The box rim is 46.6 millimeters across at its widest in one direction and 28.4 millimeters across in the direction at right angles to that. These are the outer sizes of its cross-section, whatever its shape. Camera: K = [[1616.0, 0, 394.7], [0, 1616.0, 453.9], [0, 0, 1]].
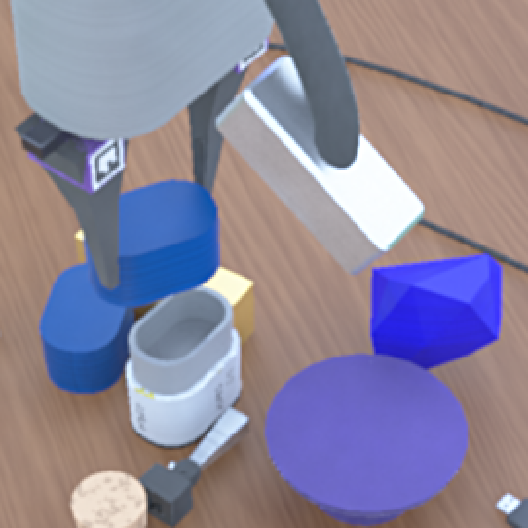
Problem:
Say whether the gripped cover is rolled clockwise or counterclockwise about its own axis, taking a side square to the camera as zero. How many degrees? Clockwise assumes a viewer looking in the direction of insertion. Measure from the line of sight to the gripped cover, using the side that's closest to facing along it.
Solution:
19° counterclockwise

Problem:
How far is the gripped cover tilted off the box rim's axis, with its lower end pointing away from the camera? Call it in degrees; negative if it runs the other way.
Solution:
0

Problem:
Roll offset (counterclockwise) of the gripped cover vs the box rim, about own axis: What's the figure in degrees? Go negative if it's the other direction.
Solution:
-27

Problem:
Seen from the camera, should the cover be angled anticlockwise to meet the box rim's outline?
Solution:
Yes

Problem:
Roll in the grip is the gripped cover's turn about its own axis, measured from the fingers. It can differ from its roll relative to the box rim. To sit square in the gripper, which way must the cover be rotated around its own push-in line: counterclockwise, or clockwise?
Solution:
It must be rotated counterclockwise, by 28 degrees.

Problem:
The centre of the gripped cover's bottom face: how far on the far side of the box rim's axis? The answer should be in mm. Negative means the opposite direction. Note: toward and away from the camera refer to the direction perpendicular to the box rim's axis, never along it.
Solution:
5

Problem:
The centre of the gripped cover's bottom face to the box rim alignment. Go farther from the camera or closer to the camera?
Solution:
Closer

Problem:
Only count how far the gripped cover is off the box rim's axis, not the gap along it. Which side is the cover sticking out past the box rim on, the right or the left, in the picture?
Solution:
left

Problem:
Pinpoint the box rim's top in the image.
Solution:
(180, 324)

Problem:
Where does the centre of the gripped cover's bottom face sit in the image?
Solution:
(154, 268)

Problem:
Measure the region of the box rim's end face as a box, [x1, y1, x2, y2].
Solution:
[128, 284, 232, 366]

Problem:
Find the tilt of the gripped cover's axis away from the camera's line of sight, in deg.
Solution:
45

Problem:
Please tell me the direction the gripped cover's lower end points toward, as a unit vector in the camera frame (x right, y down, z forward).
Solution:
[-0.06, 0.62, 0.78]

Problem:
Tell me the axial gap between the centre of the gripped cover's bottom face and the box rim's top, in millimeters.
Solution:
27

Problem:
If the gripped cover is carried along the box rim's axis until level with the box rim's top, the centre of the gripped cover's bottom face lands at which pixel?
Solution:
(158, 316)

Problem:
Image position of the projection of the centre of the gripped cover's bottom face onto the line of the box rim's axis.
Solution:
(177, 276)
